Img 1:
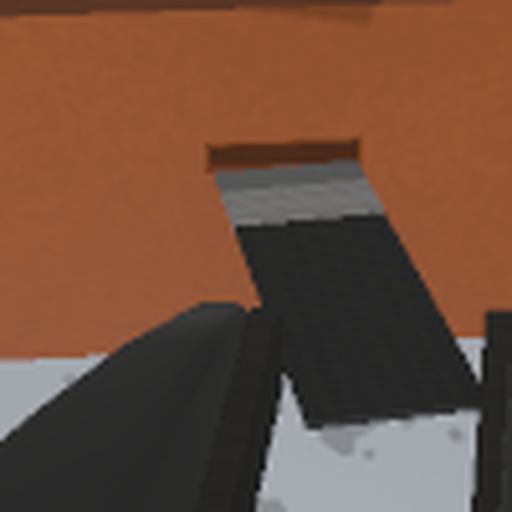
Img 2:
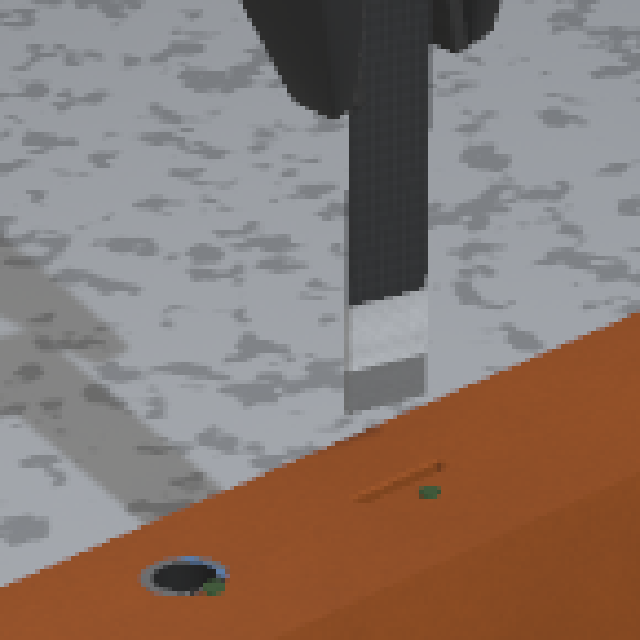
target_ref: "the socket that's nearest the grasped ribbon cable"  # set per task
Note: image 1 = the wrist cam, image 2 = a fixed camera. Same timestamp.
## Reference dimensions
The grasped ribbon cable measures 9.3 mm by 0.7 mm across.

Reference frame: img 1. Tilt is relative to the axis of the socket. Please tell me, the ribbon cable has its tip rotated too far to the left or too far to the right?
Too far to the left.

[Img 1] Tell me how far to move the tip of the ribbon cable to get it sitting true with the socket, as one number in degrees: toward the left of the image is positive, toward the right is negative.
-8°

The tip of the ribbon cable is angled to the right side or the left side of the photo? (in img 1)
It is angled to the left side.

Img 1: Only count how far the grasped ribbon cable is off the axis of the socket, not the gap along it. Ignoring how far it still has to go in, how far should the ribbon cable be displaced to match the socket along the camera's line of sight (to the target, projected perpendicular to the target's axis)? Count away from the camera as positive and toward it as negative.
+2 mm

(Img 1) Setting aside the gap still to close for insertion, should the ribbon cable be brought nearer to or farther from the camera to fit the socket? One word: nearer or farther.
farther

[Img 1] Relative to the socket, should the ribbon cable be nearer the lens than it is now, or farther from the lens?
Farther

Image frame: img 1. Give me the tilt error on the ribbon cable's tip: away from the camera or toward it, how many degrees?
Away from the camera, 3°

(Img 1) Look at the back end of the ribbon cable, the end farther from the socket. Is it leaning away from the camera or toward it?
Toward it
